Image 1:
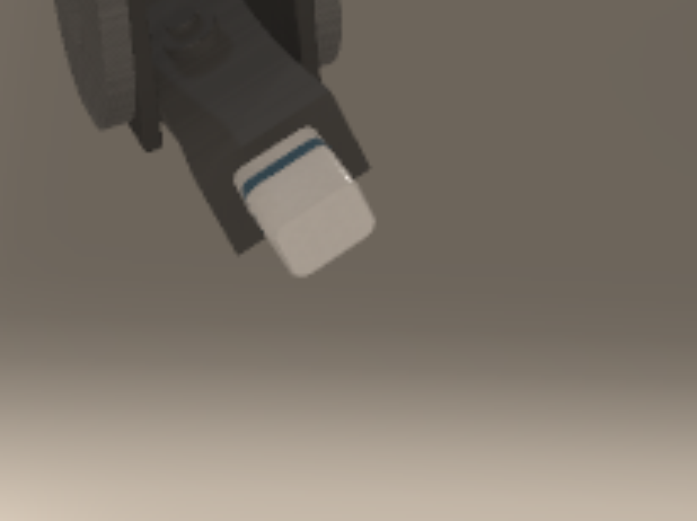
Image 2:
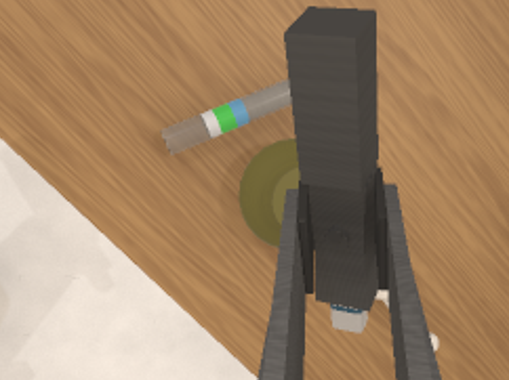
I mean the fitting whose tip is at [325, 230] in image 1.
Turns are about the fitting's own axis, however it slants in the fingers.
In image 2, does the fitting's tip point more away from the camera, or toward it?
Away

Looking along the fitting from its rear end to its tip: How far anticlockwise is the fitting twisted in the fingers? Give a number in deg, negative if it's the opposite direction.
-19

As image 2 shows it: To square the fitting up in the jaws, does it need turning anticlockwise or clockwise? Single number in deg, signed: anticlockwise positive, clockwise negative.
+19

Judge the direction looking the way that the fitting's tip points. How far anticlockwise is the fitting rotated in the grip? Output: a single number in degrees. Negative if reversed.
-19
